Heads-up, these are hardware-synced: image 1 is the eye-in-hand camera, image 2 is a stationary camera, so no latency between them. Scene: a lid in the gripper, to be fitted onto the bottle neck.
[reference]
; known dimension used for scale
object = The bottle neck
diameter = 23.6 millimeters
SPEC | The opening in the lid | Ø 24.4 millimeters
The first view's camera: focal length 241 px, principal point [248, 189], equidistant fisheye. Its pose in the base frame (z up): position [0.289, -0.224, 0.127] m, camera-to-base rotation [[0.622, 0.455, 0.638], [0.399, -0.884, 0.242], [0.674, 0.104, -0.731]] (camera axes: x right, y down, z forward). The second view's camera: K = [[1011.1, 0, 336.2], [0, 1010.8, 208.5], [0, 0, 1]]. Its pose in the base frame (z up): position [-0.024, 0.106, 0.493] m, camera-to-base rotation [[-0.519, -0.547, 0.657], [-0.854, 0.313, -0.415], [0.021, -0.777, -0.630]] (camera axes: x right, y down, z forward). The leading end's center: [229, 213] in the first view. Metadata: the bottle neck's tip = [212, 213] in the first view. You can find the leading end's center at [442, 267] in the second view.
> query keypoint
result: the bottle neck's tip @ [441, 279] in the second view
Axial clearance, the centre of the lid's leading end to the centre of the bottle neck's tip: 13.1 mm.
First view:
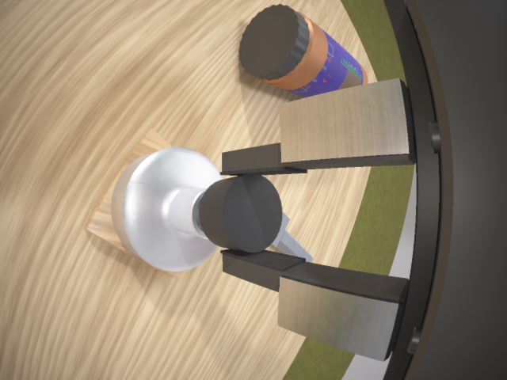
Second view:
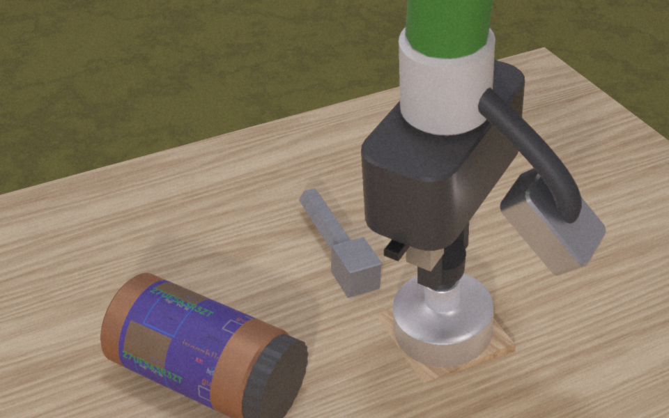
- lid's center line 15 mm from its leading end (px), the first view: [253, 212]
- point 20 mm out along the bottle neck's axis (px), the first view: [244, 217]
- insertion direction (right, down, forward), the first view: [-0.73, 0.00, 0.69]
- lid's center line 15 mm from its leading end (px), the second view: [443, 253]
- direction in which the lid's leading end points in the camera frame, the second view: [0.04, 0.64, 0.77]
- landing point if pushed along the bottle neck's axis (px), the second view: [443, 281]
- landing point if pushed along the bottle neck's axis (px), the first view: [209, 211]
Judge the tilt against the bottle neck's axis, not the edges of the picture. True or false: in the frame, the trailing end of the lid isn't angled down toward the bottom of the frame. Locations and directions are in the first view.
True
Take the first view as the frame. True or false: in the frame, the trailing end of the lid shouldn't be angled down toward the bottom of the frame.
False
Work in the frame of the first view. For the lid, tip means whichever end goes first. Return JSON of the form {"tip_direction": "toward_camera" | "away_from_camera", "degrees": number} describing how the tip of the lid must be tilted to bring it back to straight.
{"tip_direction": "toward_camera", "degrees": 8}
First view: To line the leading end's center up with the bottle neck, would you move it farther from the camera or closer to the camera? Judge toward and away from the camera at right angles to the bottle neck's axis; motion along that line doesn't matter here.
farther
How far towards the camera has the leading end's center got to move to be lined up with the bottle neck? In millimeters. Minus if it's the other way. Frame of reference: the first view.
-2.1
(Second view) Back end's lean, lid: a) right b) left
a
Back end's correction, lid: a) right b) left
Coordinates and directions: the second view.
b
